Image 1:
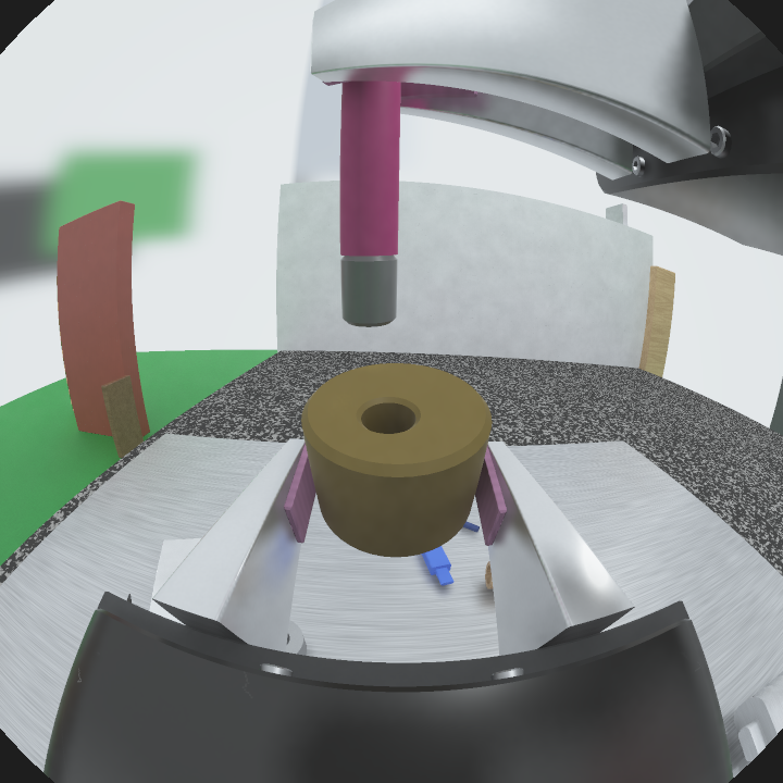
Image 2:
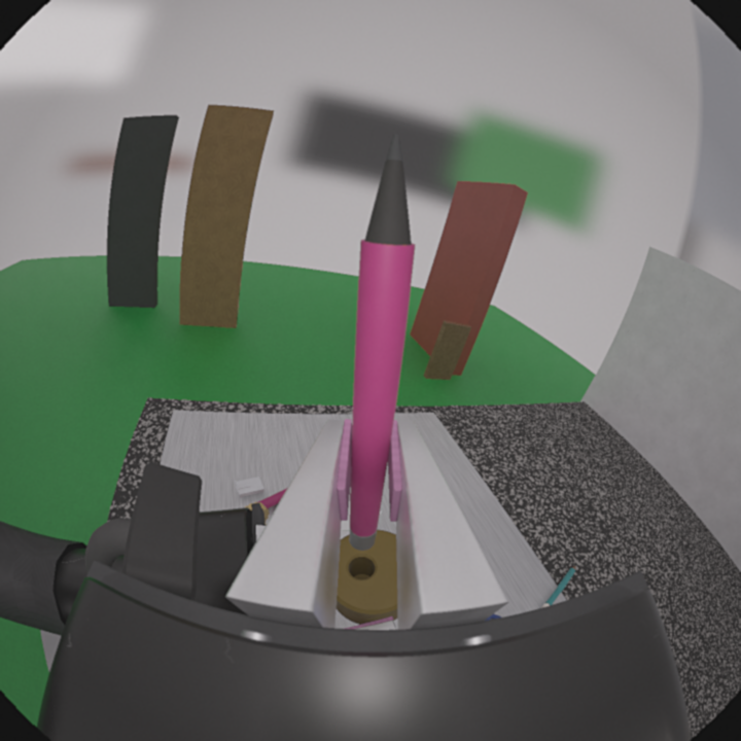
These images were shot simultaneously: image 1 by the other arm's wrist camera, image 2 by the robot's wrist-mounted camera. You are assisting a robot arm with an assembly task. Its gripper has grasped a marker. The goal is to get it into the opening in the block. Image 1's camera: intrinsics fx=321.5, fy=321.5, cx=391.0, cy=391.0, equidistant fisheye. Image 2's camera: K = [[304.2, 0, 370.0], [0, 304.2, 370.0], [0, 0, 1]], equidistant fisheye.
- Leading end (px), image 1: (369, 320)
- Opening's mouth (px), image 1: (388, 413)
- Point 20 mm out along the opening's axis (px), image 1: (388, 334)
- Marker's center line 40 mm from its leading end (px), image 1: (370, 129)
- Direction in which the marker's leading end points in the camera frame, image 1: [-0.01, 0.88, 0.47]
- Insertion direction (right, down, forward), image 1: [0.00, 0.86, 0.51]
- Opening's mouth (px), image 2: (361, 567)
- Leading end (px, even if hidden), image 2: (362, 540)
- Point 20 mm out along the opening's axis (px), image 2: (361, 550)
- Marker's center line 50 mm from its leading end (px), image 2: (368, 468)
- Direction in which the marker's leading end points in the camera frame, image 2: [-0.06, 0.86, 0.51]
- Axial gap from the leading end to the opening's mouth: 22.5 mm
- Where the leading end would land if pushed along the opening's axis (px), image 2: (362, 559)
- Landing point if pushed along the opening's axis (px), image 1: (372, 410)
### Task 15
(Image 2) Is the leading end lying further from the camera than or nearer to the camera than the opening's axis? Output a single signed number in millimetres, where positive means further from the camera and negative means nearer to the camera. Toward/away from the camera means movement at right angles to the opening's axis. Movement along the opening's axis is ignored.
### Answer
4.2
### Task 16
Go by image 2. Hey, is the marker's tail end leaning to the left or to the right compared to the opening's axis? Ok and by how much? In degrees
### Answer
Right, 3 deg
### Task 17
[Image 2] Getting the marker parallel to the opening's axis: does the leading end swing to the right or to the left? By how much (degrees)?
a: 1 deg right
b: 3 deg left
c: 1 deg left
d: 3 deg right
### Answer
d
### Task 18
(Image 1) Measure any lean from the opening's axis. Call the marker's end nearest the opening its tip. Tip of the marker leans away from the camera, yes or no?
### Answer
No
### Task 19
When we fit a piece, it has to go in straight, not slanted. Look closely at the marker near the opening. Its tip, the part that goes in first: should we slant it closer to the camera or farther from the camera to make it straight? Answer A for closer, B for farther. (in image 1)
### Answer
B
